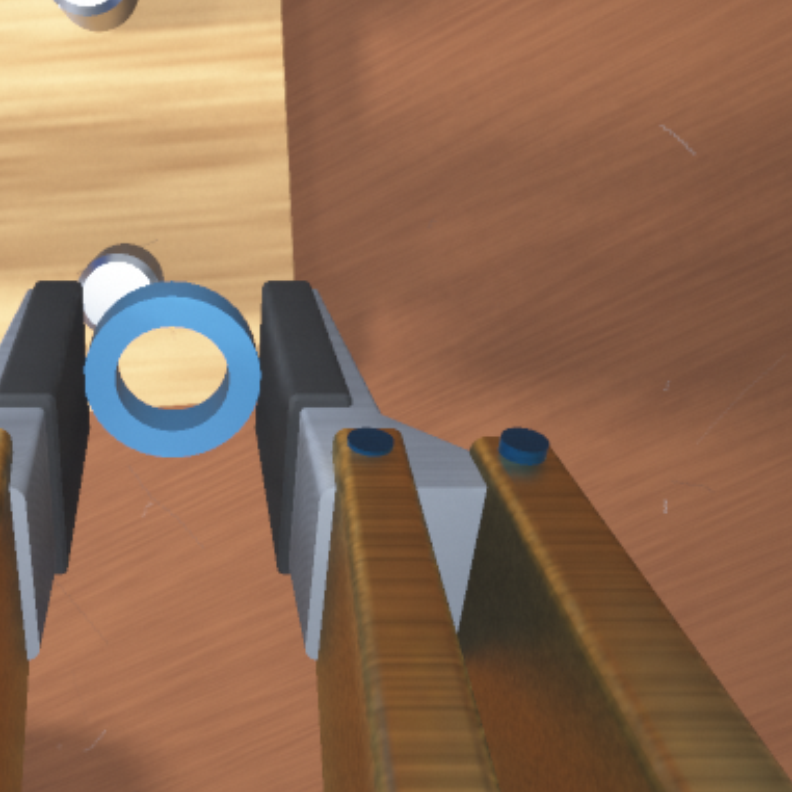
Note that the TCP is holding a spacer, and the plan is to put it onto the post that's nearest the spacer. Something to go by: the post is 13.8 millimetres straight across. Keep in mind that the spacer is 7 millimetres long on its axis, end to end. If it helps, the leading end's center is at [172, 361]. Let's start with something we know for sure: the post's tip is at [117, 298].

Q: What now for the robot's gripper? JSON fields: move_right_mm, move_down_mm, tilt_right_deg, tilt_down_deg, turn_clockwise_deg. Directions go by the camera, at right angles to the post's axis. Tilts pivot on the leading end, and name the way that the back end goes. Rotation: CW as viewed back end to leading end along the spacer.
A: {"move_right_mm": -8.8, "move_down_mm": -9.1, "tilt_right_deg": 0, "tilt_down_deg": -10, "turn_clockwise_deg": 0}
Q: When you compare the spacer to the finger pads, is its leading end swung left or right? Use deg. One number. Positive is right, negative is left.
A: 1
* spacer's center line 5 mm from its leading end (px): [172, 374]
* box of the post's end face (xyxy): [82, 262, 153, 333]
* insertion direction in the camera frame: [0.02, -0.24, 0.97]
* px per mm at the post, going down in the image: 6.3
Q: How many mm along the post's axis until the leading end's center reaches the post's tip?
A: Hard to tell when looking along the axis: probably 0 to 11 mm. A look from the side would help.
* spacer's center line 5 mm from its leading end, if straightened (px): [172, 368]
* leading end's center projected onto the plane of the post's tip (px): [173, 354]
